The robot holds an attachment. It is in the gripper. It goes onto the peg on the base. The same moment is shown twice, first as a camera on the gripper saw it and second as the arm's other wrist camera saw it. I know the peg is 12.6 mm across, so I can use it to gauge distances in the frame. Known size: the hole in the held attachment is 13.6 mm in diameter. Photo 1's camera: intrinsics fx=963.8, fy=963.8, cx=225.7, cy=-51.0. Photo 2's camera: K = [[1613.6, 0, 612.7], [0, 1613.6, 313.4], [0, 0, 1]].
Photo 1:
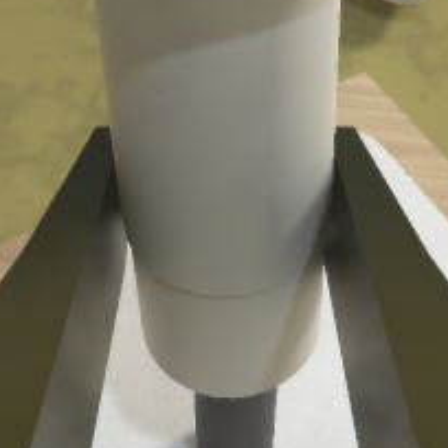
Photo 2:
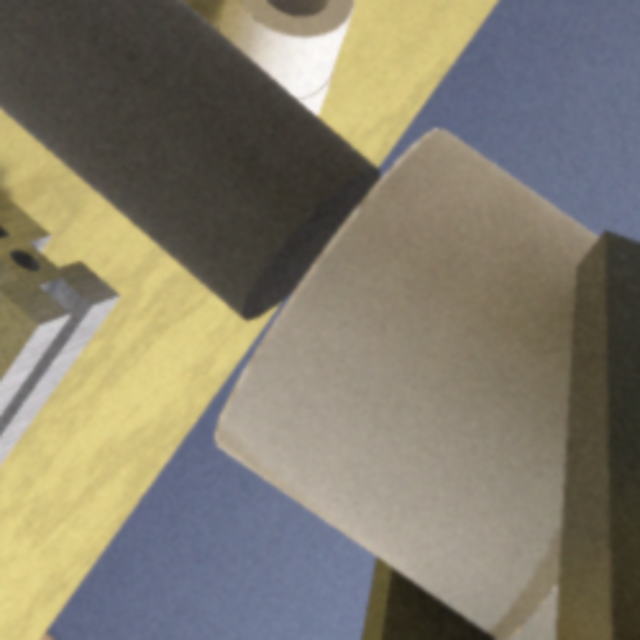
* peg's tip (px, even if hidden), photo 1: (236, 308)
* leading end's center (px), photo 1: (231, 314)
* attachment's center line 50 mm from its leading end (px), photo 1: (217, 12)
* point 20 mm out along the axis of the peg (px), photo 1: (237, 224)
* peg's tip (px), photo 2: (312, 244)
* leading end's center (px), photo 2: (330, 284)
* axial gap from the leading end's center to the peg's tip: 2.9 mm
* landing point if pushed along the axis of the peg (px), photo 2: (294, 253)
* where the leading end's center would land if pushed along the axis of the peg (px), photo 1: (231, 325)

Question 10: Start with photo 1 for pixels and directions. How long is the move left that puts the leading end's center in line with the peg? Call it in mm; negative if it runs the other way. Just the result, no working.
-0.7

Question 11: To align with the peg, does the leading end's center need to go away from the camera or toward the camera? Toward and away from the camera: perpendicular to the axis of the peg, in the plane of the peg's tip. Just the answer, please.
away

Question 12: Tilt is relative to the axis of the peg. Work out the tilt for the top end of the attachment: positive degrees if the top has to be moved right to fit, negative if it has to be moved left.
+1.9°

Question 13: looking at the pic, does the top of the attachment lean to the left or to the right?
left

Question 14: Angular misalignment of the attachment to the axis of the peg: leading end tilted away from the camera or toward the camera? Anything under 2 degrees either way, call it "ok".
toward

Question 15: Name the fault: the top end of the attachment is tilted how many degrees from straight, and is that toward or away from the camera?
6.7 degrees away from the camera
